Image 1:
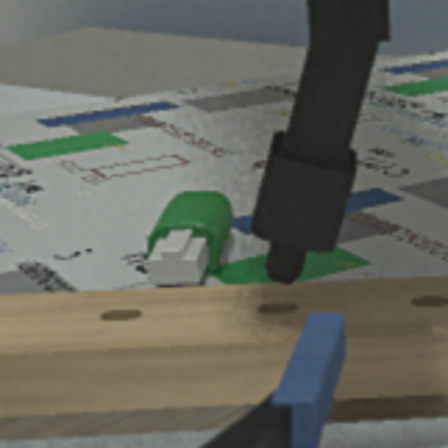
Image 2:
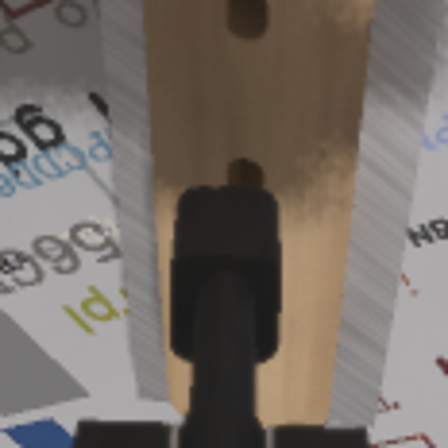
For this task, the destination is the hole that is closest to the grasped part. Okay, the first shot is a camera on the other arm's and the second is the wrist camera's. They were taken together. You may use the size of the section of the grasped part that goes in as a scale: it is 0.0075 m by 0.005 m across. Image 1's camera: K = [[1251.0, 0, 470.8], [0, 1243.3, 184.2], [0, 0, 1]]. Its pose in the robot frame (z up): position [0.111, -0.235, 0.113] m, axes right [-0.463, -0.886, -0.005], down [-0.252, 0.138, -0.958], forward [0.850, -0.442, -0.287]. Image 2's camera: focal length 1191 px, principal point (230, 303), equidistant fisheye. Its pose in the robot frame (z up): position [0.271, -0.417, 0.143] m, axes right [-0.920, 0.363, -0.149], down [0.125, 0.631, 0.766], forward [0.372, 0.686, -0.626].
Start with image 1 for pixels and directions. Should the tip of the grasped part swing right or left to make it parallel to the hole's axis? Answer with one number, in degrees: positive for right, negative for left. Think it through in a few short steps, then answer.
Tip at (280, 279)
30 mm back along its center line: (317, 144)
If it were straight, that would be at (272, 133)
The difference has a component of 43.3 px right
At about 5.32 px/mm, that's 43.3 / 5.32 = 8.1 mm
Its rear end leans asin(8.1 / 30) = 16° that way, so its tip points left
=> 16
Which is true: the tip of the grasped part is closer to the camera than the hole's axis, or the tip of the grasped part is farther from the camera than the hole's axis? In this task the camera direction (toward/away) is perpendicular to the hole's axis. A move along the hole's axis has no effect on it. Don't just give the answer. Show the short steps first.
Image 1: tip at (280, 279), hole at (277, 308)
Image 2: tip at (227, 199), hole at (245, 178)
Let g be the gap along the axis, d the offset away from image 1's camera, and s the offset to the right in image 1
s ≈ 0.8 mm
In image 1 it looks 5.7 mm out along the axis: 0.93 g + 0.38 d = 5.7
In image 2 it looks -1.8 mm across the axis (right is positive): -0.98 d - 0.19 s = -1.8
Solving: g = 5.4 mm, d = 1.7 mm
=> farther
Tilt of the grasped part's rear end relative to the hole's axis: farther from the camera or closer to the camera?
closer
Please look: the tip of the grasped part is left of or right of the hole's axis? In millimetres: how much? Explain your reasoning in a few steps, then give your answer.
Tip at (280, 279), hole at (277, 308)
Gap along the axis ≈ 5.4 mm
Pushed straight in, it lands at (281, 304)
Its miss has a component of 4.3 px right
Scale that way ≈ 5.11 px/mm
Offset = 4.3 / 5.11 = 0.8 mm
=> right, 0.8 mm
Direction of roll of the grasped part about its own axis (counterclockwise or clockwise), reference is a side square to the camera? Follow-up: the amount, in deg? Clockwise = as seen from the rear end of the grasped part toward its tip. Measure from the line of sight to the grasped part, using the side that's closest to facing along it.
Unclear from this view: probably between 11 degrees clockwise and 23 degrees counterclockwise. A closer look or another angle would help.
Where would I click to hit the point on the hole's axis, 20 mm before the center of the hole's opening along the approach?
(272, 212)
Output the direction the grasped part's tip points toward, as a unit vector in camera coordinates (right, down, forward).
[-0.29, 0.88, 0.37]
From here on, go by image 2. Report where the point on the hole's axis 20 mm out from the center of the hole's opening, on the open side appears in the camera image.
(224, 279)
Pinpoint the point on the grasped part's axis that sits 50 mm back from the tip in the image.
(222, 422)
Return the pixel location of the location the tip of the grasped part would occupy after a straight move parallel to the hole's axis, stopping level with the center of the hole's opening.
(233, 174)
